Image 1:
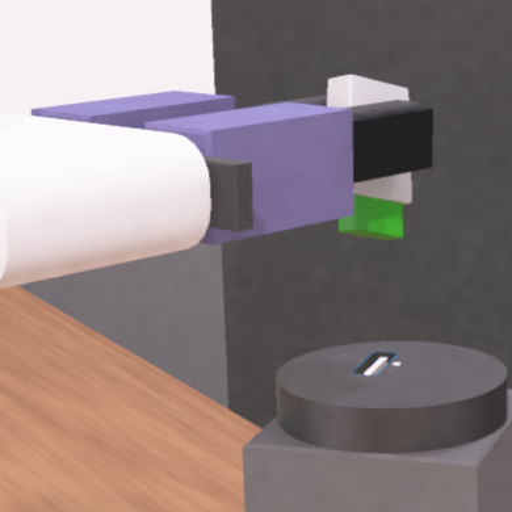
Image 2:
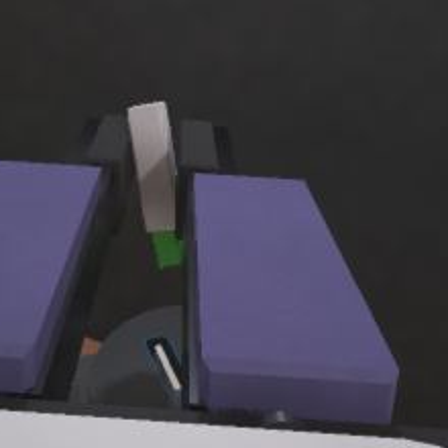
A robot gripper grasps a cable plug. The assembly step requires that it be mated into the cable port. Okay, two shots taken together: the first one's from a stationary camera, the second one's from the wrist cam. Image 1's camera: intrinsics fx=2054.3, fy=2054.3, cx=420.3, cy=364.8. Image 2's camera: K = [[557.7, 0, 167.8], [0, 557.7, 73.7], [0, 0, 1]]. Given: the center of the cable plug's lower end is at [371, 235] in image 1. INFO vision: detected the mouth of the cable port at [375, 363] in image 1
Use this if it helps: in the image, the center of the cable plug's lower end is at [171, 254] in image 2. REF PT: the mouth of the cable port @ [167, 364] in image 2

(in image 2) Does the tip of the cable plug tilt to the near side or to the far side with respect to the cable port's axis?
Near side
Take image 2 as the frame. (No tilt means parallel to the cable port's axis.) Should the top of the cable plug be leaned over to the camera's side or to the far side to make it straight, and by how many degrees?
To the camera's side, 16.8 degrees.
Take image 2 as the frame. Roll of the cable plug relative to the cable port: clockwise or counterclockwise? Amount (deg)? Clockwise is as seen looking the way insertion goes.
22.5° clockwise
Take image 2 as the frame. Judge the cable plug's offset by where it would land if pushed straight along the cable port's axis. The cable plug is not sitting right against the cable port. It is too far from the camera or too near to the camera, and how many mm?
Too far from the camera, by 1 mm.
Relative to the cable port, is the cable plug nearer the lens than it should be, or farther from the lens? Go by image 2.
Farther
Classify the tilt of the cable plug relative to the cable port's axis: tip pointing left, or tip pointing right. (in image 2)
Right
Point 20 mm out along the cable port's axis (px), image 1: [373, 292]
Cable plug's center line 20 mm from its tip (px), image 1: [369, 162]
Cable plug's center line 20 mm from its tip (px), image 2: [159, 182]
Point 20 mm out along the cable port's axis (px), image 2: [172, 305]
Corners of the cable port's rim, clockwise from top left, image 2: [144, 340], [165, 335], [192, 390], [169, 396]
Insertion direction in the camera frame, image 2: [-0.07, 0.96, 0.27]
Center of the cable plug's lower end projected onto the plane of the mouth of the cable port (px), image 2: [163, 360]
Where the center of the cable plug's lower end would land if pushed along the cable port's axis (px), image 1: [374, 361]
